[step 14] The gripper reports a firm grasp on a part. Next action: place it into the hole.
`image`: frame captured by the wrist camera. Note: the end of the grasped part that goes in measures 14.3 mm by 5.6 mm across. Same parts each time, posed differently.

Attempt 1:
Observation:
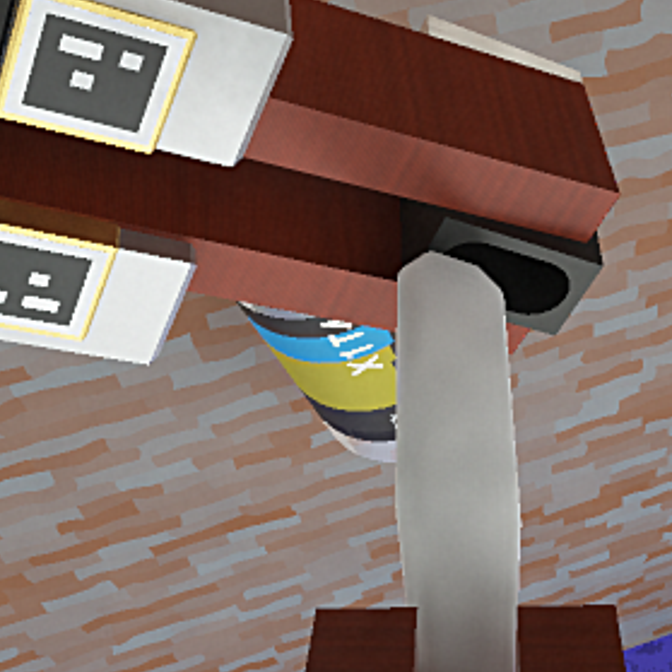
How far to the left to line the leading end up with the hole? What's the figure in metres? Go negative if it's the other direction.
-0.0067
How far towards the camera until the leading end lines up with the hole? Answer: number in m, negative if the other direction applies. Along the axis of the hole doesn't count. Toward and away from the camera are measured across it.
-0.0040
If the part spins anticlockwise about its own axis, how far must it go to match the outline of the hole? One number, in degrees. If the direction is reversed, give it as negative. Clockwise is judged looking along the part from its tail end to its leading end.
1
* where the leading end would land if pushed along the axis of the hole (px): (450, 261)
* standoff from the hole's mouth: 0.0012 m

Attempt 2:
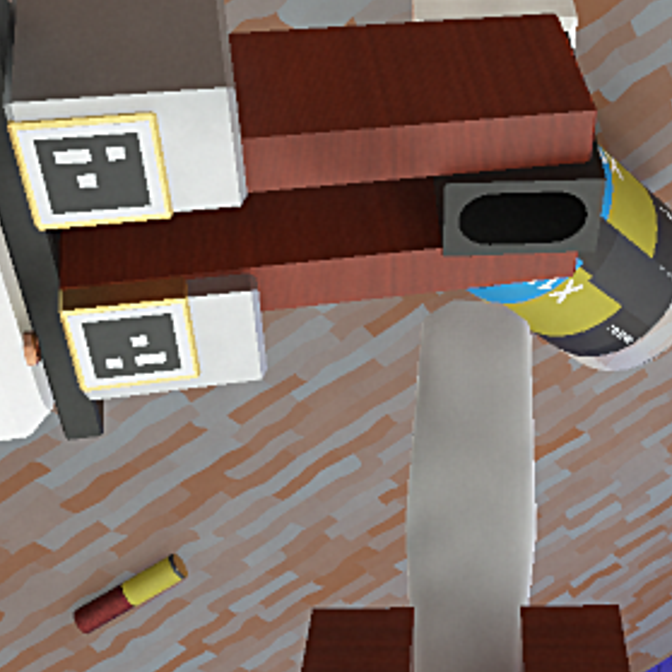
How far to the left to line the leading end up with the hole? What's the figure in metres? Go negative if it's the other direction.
-0.0084
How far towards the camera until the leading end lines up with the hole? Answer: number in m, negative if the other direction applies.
-0.0015
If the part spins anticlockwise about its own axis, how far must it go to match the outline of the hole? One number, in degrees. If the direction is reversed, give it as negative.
1
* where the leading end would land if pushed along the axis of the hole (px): (463, 220)
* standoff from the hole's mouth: 0.0179 m
